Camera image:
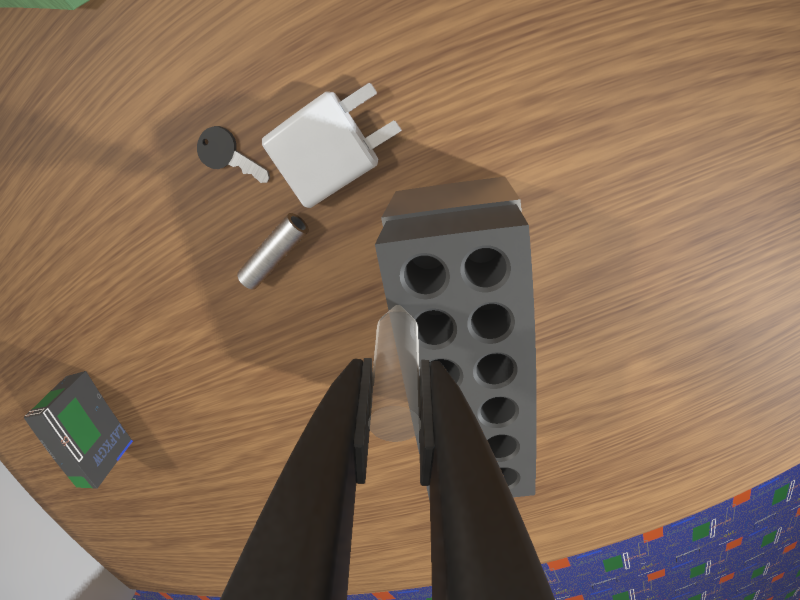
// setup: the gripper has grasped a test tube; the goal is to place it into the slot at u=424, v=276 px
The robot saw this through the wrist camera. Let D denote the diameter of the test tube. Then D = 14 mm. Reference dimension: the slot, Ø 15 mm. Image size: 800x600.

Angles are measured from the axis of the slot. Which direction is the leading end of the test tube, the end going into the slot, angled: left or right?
left
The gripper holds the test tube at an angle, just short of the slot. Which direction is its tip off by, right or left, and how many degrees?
Left, 6 degrees
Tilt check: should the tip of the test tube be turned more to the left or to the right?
right
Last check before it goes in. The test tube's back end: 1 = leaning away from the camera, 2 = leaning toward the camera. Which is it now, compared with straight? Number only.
1
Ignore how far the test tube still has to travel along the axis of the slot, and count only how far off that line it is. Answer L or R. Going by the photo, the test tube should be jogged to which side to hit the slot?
R
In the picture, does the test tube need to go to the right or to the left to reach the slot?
It needs to go to the right.
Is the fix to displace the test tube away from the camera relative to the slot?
No
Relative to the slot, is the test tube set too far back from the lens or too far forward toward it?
Too far back from the lens, 14.5 mm.
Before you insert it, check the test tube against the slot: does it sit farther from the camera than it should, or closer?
Farther
